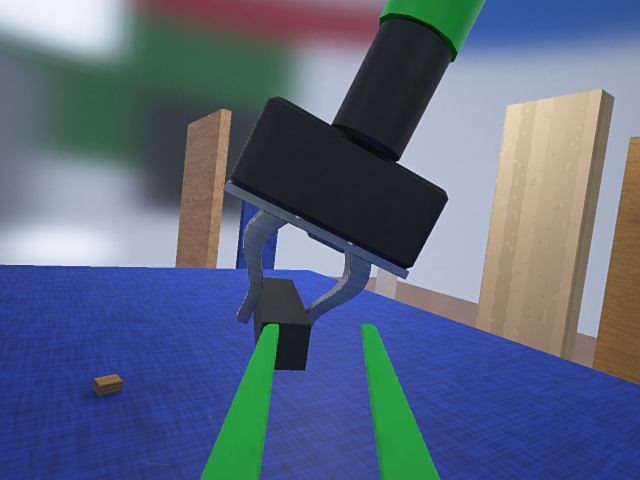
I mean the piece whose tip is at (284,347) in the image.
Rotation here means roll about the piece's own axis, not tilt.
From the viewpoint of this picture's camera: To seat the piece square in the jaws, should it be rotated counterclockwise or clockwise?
clockwise
